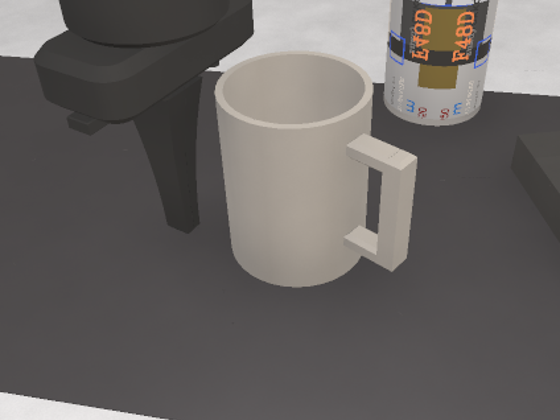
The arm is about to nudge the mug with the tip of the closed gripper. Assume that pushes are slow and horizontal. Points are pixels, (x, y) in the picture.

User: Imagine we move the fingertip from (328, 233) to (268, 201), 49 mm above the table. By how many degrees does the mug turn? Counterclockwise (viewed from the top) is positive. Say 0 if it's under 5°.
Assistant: -24
